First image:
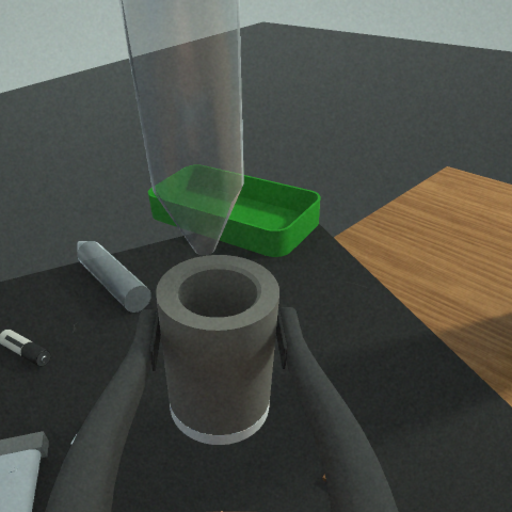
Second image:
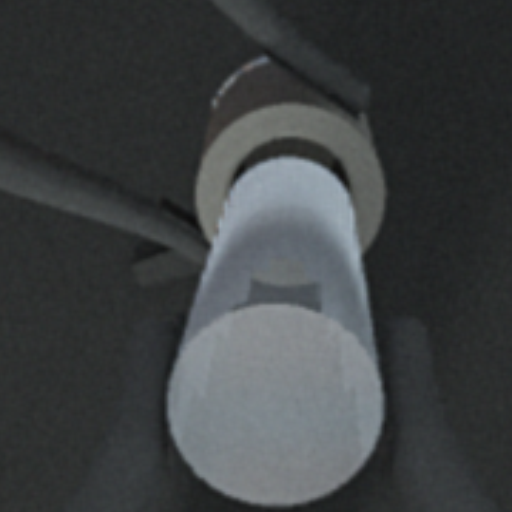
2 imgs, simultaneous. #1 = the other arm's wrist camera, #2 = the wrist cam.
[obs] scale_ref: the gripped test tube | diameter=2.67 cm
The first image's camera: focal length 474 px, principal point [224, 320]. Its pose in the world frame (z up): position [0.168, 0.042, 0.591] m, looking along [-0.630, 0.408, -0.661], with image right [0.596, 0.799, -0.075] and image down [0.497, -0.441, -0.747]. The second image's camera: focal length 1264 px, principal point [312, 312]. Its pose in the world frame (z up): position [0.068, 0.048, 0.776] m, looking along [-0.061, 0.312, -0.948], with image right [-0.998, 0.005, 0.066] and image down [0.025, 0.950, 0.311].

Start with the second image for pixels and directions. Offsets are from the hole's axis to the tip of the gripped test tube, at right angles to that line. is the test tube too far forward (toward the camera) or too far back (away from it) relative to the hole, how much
too far forward, 5.2 mm

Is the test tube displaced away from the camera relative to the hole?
No

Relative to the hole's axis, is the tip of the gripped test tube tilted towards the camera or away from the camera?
Away

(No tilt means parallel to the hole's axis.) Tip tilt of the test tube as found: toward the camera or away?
As found, the tip is tilted 4.7° away from the camera.
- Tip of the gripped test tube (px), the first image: [204, 249]
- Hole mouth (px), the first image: [217, 288]
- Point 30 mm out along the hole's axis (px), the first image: [216, 213]
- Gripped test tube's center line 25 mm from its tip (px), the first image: [197, 179]
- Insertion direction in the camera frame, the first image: [0.00, 0.75, 0.66]
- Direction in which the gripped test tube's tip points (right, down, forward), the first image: [0.05, 0.70, 0.71]
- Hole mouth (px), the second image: [290, 197]
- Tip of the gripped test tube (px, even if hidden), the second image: [290, 199]
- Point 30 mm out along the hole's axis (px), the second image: [292, 237]
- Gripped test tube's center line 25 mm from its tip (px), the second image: [288, 225]
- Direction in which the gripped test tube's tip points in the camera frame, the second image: [0.00, -0.29, 0.96]
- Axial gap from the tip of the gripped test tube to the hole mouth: 18.9 mm
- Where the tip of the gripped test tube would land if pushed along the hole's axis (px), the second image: [289, 176]
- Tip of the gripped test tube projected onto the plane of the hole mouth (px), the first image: [206, 294]

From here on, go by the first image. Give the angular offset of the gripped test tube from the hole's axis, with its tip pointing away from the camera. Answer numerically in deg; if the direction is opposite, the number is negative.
+3.9
